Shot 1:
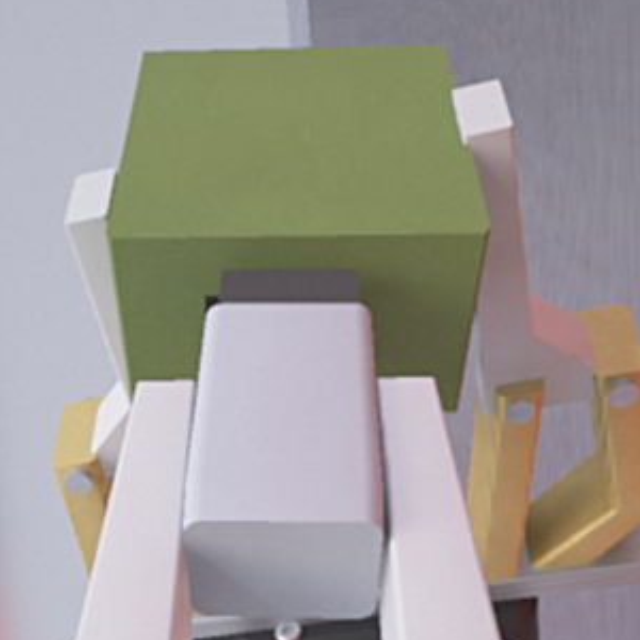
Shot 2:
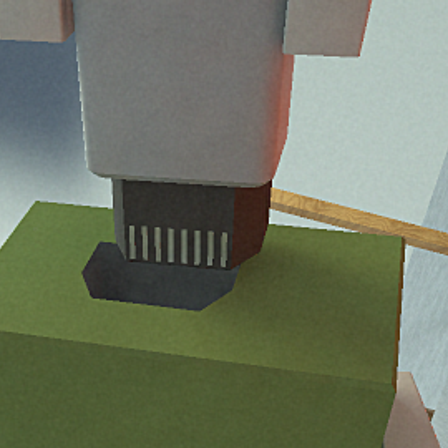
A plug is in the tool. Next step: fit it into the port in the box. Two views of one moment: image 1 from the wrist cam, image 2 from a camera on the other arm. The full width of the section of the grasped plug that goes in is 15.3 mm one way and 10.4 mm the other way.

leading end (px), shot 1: (289, 307)
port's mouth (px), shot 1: (271, 332)
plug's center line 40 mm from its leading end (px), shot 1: (283, 556)
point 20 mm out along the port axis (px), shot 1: (270, 444)
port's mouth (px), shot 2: (157, 275)
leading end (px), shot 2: (188, 243)
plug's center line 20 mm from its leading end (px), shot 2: (190, 24)
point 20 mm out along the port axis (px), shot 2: (155, 62)
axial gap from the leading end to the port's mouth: 1.4 mm
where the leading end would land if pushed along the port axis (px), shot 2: (188, 255)
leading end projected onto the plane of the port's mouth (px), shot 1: (289, 300)
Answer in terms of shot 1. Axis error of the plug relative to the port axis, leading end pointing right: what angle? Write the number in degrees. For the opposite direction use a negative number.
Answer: +1
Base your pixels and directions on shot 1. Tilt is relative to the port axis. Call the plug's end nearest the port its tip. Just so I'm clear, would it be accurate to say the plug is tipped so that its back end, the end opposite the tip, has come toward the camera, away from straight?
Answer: Yes
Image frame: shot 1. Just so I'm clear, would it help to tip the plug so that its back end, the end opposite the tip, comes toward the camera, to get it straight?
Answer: No
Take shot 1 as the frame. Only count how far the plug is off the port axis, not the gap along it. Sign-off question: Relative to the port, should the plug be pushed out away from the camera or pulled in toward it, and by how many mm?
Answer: Out away from the camera, 4.5 mm
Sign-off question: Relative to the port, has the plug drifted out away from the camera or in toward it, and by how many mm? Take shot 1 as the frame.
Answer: In toward the camera, 4.5 mm
